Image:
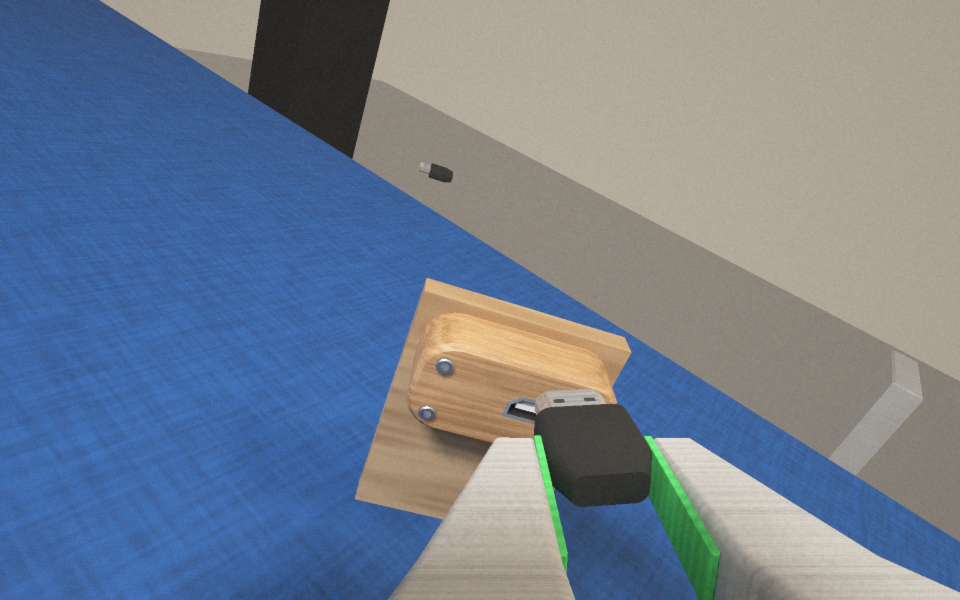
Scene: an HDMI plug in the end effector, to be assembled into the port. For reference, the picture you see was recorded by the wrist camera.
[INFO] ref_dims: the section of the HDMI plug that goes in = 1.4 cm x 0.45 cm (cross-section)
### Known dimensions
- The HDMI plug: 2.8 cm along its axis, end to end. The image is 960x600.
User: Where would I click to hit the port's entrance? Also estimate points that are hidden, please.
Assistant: x=539, y=413

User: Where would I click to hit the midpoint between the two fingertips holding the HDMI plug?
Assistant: x=590, y=457

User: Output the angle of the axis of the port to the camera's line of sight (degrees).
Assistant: 40

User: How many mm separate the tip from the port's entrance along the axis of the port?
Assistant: 8.9 mm

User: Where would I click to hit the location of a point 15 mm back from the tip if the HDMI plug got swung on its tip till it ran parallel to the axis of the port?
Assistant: x=580, y=449

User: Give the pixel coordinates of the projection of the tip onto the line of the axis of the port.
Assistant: x=543, y=440

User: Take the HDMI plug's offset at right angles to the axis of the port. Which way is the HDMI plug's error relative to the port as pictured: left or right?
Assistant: Right

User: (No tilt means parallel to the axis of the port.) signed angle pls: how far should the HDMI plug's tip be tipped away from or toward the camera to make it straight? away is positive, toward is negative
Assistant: -5°

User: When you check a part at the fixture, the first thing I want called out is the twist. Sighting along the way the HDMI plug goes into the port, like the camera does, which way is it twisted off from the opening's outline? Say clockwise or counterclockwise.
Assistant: counterclockwise

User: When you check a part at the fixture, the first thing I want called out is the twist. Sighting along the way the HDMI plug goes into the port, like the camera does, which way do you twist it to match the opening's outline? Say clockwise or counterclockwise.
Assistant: clockwise

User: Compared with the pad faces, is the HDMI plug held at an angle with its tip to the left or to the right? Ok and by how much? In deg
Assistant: 5° left

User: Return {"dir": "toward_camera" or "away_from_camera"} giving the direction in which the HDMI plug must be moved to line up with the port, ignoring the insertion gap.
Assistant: {"dir": "away_from_camera"}

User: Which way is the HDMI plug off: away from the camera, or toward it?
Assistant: toward
